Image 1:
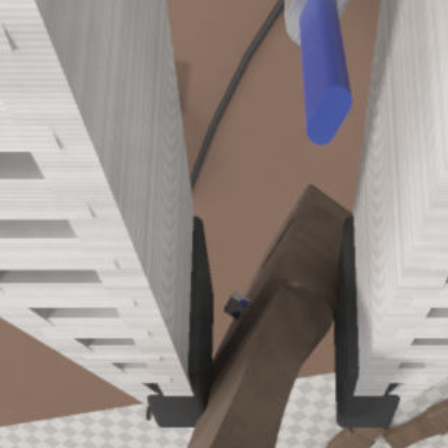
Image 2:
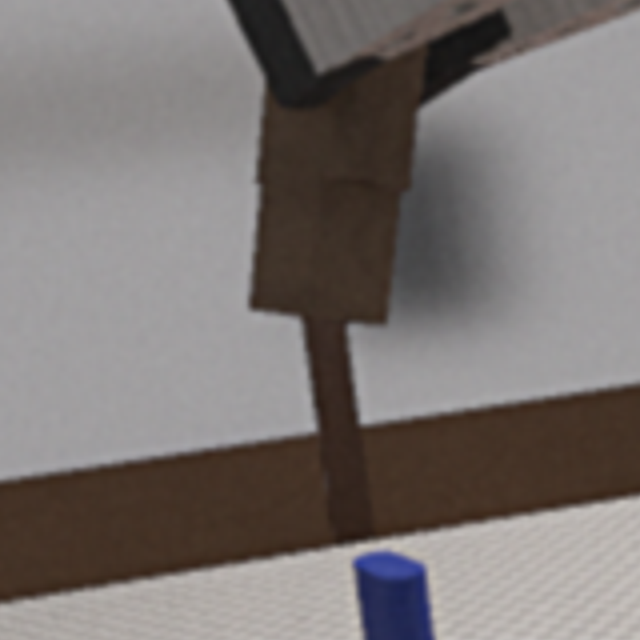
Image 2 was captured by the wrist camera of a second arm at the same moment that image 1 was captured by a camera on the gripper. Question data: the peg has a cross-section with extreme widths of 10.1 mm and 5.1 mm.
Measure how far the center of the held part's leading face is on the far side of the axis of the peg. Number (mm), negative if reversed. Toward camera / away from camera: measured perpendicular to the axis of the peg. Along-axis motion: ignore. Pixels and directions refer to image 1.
6.7
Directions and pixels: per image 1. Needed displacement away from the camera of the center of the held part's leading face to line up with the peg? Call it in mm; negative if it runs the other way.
-6.7
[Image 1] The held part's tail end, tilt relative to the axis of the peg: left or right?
left
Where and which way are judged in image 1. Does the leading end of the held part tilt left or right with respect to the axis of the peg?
right
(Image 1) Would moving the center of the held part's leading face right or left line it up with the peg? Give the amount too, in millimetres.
right, 4.9 mm
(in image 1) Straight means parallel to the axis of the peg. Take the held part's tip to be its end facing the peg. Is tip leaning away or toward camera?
away
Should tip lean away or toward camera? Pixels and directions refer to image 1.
toward
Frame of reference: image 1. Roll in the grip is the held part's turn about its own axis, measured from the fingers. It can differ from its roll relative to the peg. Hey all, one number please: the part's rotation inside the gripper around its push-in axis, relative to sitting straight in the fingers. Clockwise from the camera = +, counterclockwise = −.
31°
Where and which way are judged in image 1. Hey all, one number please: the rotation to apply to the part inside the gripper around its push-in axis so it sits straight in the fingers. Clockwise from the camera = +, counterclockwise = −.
-31°
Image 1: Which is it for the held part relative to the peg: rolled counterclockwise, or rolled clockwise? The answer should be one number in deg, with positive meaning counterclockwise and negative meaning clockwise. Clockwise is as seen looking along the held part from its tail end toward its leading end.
-1
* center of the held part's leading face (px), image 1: (310, 239)
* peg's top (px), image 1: (329, 116)
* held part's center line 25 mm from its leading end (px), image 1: (278, 316)
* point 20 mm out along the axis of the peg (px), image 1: (335, 175)
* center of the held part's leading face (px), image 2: (315, 318)
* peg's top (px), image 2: (388, 563)
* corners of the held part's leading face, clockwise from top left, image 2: (245, 310), (323, 317), (390, 327), (306, 319)
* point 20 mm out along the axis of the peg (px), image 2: (363, 377)
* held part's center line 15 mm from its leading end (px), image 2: (330, 176)
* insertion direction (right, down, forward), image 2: [0.12, 0.97, 0.20]
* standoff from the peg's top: 25.7 mm
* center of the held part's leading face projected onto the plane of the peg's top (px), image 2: (347, 547)
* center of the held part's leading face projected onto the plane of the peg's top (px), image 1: (305, 159)
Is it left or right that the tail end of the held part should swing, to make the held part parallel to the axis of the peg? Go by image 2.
left
